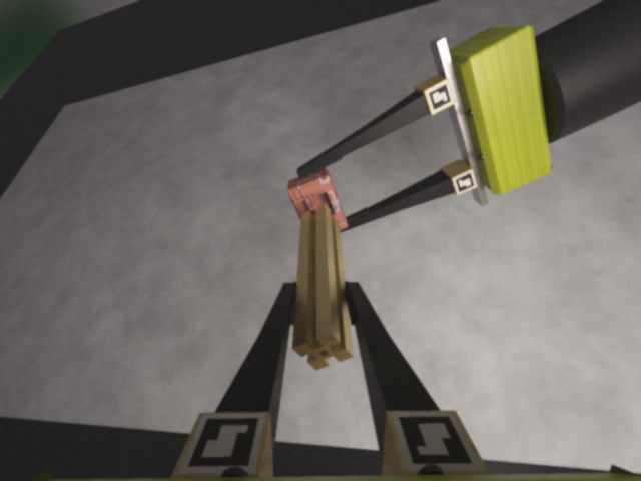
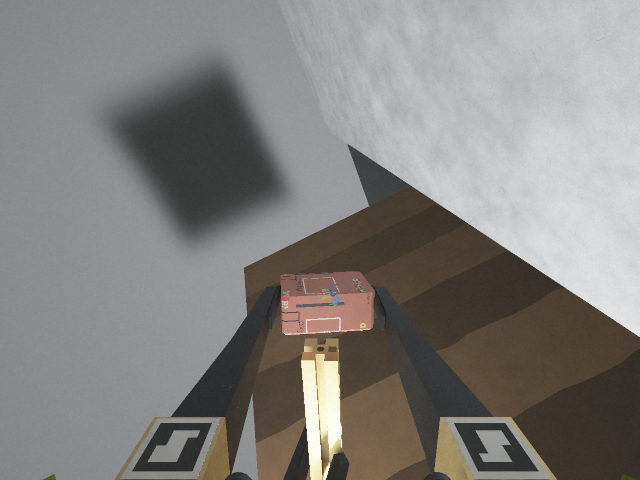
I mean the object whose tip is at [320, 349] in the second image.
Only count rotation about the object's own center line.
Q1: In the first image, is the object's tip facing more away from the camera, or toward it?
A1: Away
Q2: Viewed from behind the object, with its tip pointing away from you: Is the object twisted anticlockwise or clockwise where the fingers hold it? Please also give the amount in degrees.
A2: Anticlockwise, 32 degrees
